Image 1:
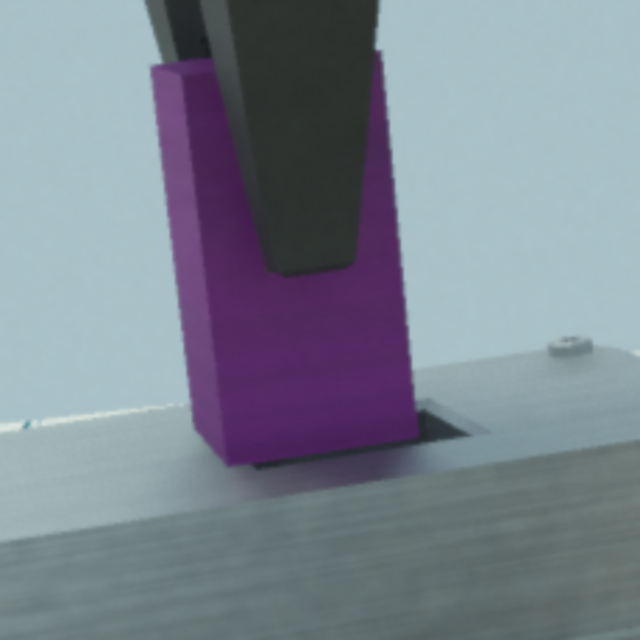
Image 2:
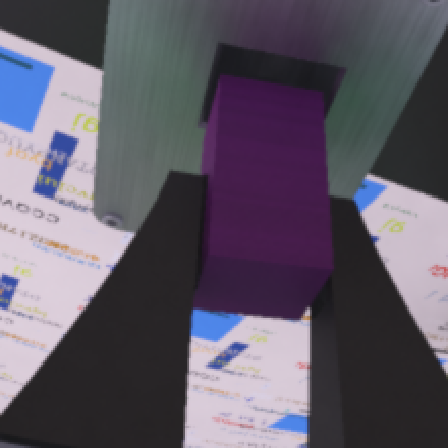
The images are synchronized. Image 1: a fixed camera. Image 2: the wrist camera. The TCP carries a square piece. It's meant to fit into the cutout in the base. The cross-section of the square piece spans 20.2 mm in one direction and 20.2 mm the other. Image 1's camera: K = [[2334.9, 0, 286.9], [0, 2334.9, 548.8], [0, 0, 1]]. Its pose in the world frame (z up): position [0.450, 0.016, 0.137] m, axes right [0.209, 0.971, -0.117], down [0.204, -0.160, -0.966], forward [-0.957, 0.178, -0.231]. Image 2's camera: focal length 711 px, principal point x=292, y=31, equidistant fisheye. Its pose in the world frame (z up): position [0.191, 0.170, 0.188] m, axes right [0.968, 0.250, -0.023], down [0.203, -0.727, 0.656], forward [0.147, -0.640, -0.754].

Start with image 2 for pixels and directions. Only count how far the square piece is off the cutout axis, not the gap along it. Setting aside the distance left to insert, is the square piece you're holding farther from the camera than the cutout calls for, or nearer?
Farther

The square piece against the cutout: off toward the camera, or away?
away

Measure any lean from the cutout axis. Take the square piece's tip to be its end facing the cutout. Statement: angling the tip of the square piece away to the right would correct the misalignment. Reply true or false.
true

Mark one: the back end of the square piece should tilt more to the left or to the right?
left

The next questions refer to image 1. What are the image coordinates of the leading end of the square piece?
x=302, y=432

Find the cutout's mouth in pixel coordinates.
x=348, y=432

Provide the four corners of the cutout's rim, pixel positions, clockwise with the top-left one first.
x=223, y=431, x=423, y=400, x=482, y=432, x=264, y=467

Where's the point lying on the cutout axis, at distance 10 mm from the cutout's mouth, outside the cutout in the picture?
x=337, y=339

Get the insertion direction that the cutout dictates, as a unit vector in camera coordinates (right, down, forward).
[0.12, 0.97, 0.23]

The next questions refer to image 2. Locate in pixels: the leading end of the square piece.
x=260, y=117

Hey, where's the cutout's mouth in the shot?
x=268, y=99

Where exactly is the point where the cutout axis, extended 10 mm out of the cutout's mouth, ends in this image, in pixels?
x=266, y=138

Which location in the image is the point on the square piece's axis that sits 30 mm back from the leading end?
x=258, y=244

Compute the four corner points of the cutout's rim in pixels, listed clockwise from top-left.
x=222, y=46, x=341, y=70, x=309, y=145, x=202, y=125

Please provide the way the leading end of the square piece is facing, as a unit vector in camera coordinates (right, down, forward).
[-0.02, -0.66, 0.75]

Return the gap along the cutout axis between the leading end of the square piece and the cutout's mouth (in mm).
0.6 mm

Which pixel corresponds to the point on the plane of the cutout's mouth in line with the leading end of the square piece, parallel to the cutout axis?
x=260, y=115

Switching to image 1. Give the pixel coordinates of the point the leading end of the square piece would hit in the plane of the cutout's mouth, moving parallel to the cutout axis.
x=303, y=438

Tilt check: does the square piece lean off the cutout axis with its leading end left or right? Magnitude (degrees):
Left, 0.6 degrees
